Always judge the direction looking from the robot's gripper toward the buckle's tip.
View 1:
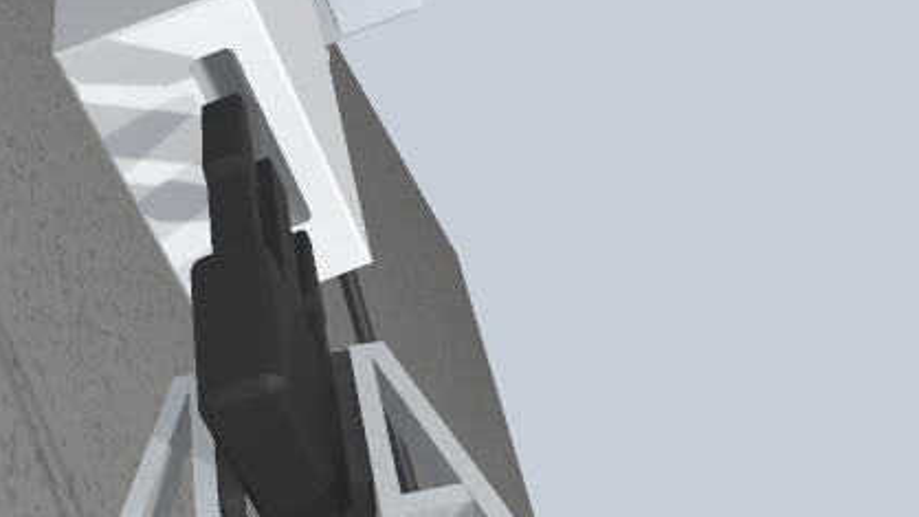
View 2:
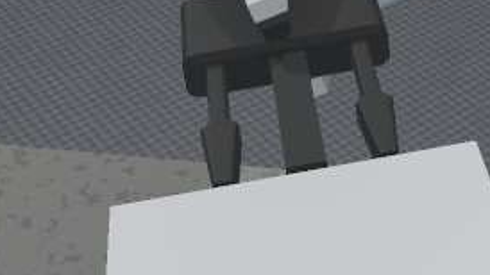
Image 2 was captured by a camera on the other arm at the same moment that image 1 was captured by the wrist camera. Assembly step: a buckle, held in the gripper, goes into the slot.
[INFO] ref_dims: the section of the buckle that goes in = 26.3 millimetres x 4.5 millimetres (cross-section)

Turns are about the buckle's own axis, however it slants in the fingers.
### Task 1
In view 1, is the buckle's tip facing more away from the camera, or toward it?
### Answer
away
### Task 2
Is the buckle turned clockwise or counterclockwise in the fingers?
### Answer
counterclockwise
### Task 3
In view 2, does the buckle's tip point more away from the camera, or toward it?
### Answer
toward
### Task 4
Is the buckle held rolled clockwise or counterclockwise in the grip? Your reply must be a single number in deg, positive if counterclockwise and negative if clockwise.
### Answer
+15
